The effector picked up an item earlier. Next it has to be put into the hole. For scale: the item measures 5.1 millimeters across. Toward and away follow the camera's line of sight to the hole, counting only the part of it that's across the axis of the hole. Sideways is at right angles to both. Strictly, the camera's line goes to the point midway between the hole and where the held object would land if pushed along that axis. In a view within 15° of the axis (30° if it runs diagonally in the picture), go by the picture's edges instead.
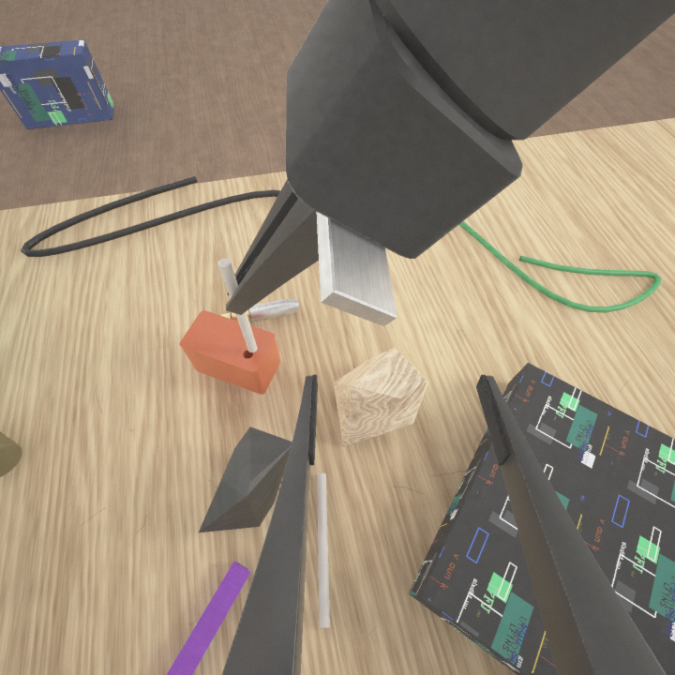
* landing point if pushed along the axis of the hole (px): (253, 352)

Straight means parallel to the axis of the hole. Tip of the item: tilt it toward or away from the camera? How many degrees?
Away, 2.2°
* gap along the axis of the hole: 4 mm
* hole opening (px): (248, 354)
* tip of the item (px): (252, 349)
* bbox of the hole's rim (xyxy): [242, 349, 253, 358]
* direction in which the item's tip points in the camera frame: [-0.01, 0.54, 0.84]
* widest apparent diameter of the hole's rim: 10 px
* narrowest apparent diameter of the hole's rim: 9 px
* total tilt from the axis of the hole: 2.2 degrees
